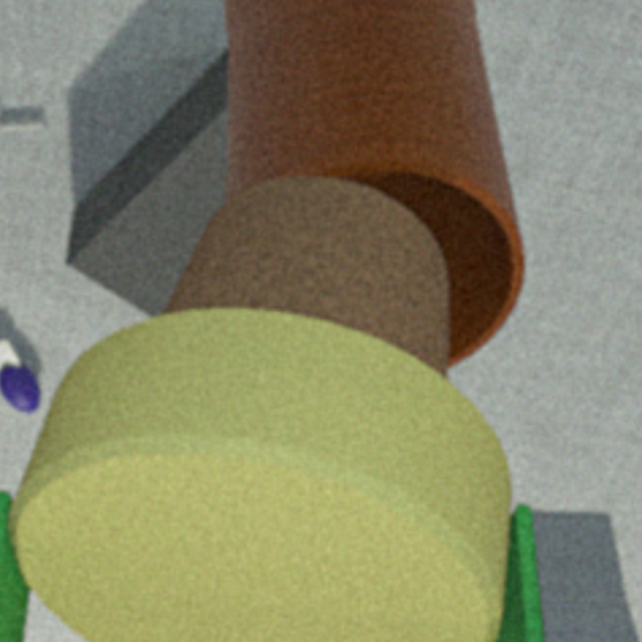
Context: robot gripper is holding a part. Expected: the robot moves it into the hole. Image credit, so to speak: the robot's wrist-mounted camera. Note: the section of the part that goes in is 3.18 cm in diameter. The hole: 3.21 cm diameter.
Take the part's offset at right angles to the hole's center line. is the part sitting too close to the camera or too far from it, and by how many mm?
too close to the camera, 6 mm

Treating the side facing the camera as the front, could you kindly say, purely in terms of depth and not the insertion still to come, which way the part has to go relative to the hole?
Toward the back

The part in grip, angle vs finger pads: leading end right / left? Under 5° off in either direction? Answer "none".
Right

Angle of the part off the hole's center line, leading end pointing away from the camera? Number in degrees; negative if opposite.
-1.0

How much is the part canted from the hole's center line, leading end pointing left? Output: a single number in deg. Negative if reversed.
-11.2

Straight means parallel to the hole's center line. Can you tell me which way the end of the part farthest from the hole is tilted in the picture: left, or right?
Left

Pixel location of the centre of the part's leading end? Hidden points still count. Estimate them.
(320, 278)

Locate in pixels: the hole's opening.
(373, 286)

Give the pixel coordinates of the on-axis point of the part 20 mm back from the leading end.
(288, 418)

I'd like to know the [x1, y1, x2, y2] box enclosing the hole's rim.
[235, 171, 513, 381]

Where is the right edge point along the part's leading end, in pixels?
(447, 284)

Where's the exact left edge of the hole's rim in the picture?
(236, 299)

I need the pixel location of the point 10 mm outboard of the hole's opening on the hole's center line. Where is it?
(379, 348)

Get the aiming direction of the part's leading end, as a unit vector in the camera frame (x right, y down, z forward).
[0.20, -0.81, 0.55]

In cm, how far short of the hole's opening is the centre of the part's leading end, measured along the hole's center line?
0.5 cm

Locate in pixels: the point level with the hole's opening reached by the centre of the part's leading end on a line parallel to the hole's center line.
(319, 248)

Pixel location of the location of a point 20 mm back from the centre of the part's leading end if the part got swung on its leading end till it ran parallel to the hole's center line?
(327, 415)
